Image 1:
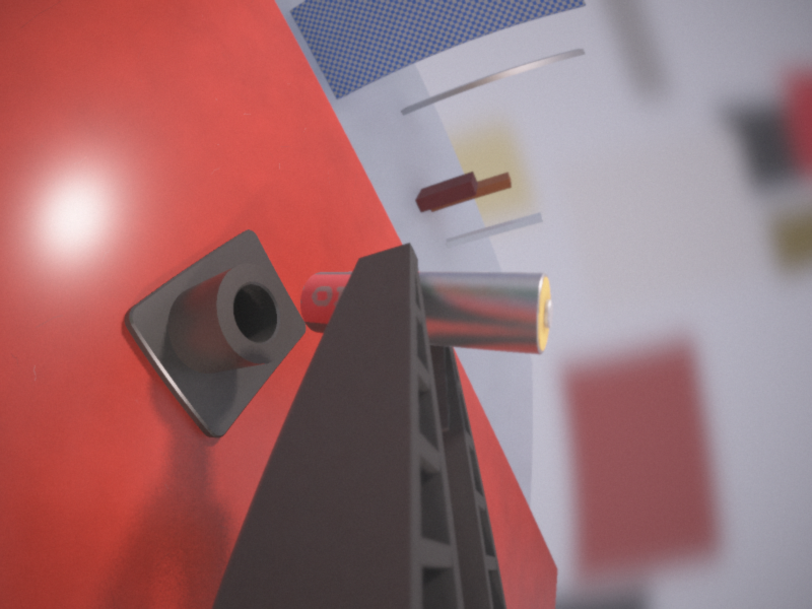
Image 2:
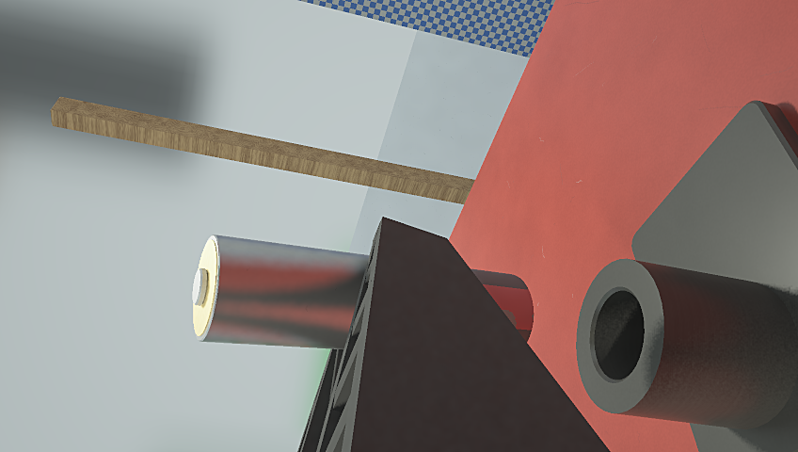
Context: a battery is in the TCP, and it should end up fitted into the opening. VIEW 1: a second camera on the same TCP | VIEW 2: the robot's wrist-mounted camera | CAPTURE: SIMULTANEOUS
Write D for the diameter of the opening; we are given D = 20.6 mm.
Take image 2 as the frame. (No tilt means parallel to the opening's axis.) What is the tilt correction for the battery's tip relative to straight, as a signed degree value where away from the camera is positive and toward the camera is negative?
-15°
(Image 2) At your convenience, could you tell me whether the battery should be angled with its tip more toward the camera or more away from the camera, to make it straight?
Toward
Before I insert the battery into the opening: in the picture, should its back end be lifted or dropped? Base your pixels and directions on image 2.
Lifted
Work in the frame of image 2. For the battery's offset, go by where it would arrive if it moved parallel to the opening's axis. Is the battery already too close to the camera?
Yes
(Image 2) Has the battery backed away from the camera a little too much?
No
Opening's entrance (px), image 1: [257, 312]
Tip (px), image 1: [320, 302]
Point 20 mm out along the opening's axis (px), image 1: [299, 299]
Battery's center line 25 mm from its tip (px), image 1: [391, 306]
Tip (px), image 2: [507, 315]
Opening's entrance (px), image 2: [615, 334]
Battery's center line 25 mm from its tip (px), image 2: [407, 306]
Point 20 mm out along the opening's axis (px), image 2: [535, 322]
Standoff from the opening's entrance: 28 mm
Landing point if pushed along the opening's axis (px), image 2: [621, 333]
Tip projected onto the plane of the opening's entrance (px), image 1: [259, 320]
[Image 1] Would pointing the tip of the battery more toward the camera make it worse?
No
